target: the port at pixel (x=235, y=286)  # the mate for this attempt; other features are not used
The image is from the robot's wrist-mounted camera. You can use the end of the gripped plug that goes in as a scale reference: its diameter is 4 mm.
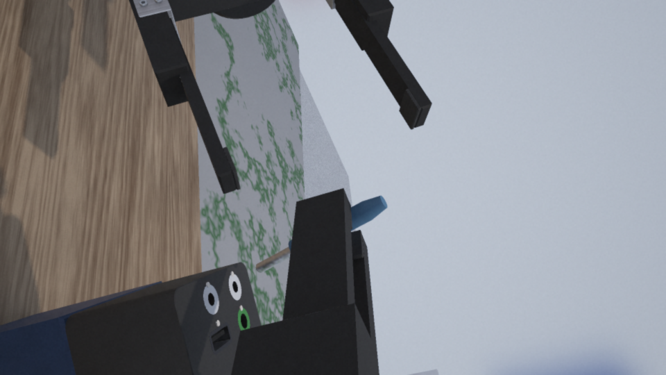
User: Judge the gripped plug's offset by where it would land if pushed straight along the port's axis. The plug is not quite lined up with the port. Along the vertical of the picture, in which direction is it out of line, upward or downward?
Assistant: Upward
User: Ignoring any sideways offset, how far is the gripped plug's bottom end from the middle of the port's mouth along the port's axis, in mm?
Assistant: 8.8 mm
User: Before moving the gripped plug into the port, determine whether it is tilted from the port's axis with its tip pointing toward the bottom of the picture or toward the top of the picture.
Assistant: Down
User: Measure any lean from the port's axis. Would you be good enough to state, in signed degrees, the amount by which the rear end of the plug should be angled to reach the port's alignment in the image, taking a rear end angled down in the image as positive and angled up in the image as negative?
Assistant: +12°
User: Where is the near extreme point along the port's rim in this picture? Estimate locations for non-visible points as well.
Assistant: (232, 287)
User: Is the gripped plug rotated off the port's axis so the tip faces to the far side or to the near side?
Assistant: Far side
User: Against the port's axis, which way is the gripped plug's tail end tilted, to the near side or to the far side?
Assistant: Near side
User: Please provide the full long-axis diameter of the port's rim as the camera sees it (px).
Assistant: 12 px
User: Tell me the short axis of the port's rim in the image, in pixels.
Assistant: 5 px
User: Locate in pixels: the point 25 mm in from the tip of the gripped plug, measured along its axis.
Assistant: (309, 241)
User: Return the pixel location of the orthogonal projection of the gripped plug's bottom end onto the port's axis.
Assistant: (256, 281)
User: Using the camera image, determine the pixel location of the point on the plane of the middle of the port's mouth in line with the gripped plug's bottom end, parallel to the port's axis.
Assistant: (237, 274)
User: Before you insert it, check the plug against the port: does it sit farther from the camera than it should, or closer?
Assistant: Farther
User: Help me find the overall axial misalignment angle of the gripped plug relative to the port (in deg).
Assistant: 16 degrees
